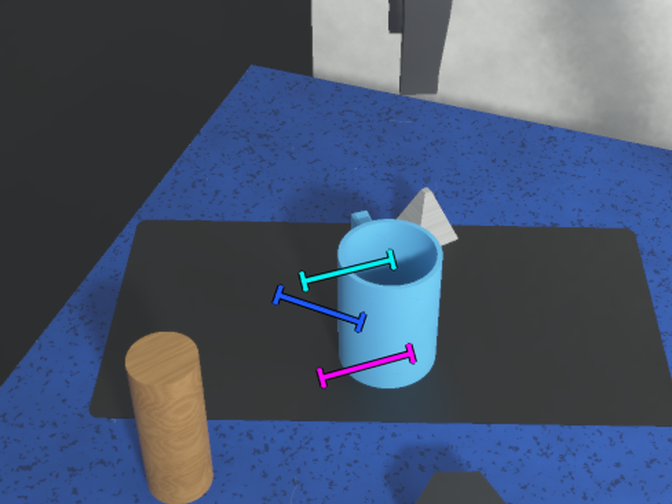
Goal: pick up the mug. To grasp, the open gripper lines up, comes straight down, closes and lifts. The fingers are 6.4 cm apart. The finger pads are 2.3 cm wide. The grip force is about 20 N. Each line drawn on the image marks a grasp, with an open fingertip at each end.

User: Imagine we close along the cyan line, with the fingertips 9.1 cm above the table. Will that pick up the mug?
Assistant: Yes
